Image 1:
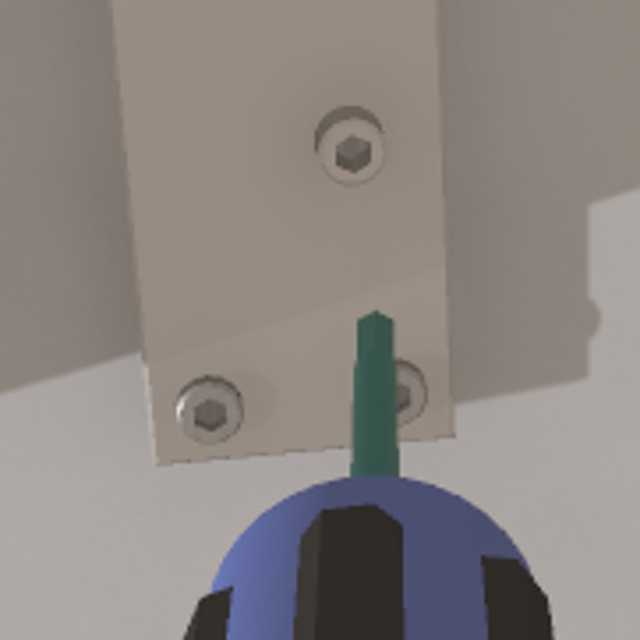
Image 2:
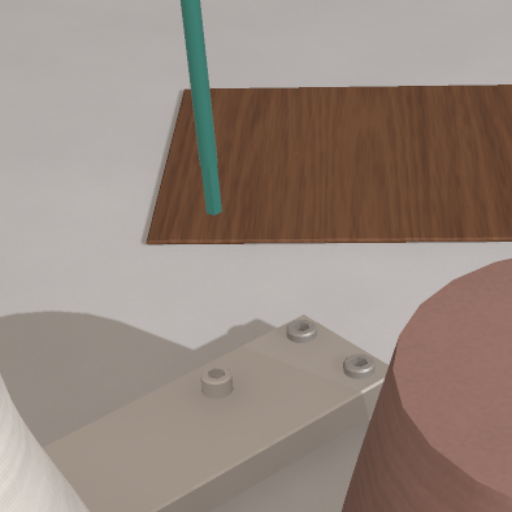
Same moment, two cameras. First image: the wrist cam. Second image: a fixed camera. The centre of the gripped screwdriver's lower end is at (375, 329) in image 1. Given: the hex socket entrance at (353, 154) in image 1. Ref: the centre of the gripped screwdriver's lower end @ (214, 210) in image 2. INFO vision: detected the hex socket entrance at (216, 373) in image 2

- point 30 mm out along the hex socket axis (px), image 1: (395, 293)
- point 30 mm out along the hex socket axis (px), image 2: (206, 232)
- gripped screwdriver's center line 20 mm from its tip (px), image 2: (203, 113)
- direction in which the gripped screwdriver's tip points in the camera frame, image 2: [0.05, 0.76, 0.65]
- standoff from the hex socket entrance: 35 mm
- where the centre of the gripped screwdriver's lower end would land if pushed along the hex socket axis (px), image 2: (225, 377)
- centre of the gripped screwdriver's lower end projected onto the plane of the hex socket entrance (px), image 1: (329, 162)
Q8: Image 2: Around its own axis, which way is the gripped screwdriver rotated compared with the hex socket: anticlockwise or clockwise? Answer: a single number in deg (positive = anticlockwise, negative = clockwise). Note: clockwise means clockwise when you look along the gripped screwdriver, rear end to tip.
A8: -3
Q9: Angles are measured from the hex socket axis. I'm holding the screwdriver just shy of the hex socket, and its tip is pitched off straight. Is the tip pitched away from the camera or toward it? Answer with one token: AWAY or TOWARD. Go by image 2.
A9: AWAY
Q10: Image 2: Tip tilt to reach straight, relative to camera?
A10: 9° toward the camera.
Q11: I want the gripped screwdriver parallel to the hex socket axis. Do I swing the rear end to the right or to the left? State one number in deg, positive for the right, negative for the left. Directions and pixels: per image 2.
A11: 2
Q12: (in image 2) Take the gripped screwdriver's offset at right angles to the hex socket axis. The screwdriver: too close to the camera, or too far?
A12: Too close
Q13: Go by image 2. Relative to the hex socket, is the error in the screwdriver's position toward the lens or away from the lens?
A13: Toward the lens
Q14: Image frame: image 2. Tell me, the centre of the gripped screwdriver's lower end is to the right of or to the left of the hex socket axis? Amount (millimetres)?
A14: 2 mm right
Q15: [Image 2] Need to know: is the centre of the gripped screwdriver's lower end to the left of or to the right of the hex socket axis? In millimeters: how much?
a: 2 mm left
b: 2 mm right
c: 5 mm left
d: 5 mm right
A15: b
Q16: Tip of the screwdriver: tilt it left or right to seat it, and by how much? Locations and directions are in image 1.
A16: Left by 4°
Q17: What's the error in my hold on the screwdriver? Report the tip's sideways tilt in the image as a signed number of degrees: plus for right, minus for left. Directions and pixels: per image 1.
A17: 4°
